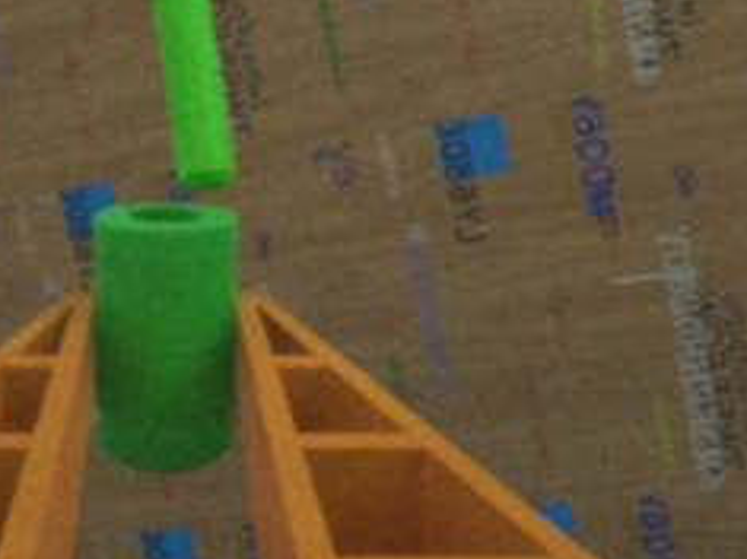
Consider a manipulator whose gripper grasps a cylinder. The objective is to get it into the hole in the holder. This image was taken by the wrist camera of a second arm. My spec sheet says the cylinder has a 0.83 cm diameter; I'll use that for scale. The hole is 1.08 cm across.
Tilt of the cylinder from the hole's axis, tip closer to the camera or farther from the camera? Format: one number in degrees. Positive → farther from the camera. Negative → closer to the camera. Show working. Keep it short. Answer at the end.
If it were straight, the cylinder would be seen about 81° from end-on
It's seen about 105° from end-on
Its back end leans 105 - 81 = 24° farther from the camera, so its tip points closer to the camera
Final answer: -24

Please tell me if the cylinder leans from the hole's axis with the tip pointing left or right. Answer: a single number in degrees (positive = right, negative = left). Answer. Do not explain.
8

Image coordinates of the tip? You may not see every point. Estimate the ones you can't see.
(208, 187)

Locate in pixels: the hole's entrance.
(165, 215)

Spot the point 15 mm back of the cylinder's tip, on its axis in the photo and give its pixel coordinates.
(194, 90)

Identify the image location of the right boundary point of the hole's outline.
(203, 215)

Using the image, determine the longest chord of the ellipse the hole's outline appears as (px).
75

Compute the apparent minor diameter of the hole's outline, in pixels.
14

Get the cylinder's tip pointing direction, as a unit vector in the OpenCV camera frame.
[0.13, 0.95, -0.29]

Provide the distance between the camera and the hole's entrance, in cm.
14.1 cm

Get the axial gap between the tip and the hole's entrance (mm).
3.8

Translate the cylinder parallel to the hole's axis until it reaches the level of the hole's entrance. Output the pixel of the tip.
(208, 213)

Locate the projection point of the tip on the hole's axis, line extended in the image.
(165, 188)
